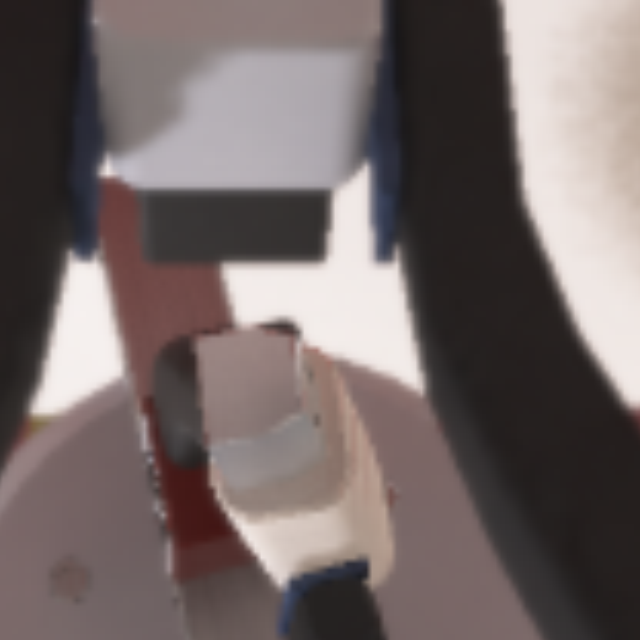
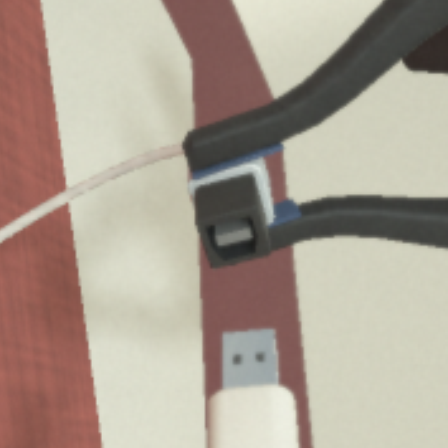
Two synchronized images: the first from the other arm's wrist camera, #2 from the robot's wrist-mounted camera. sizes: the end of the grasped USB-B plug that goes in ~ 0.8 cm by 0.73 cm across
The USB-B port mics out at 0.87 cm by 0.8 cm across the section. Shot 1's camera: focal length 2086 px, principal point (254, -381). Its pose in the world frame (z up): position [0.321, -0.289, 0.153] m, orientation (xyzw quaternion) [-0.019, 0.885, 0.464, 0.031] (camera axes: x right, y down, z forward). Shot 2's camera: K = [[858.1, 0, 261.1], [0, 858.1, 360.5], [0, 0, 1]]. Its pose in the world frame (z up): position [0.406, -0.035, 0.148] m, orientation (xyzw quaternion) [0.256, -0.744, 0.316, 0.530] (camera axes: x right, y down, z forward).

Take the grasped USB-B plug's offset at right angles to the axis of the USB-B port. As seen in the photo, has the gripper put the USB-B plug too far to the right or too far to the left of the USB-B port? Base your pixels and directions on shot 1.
It has put it too far to the right.
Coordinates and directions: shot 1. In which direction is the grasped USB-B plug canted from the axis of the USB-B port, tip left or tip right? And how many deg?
10.2° left
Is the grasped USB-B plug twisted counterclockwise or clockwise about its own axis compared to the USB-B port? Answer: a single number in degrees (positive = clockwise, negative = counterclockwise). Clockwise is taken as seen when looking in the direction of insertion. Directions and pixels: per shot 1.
7.7
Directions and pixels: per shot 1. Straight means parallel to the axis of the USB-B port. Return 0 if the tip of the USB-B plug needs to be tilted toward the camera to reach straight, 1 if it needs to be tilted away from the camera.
1
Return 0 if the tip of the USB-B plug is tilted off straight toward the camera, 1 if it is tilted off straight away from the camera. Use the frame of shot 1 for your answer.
0
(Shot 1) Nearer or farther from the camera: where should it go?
farther
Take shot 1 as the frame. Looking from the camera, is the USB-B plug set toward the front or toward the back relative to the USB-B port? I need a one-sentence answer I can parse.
It is set toward the front.
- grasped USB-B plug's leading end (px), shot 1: (249, 381)
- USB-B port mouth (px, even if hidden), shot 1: (235, 175)
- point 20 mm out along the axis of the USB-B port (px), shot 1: (233, 307)
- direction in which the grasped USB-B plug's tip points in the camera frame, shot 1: [-0.17, -0.59, -0.79]
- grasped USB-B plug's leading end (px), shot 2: (250, 344)
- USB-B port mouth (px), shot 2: (233, 239)
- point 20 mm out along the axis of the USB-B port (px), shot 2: (237, 304)
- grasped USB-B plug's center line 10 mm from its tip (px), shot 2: (252, 395)
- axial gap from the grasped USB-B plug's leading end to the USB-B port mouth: 29.8 mm
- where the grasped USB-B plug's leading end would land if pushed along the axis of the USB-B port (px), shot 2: (242, 243)
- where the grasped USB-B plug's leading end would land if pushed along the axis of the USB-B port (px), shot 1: (254, 195)
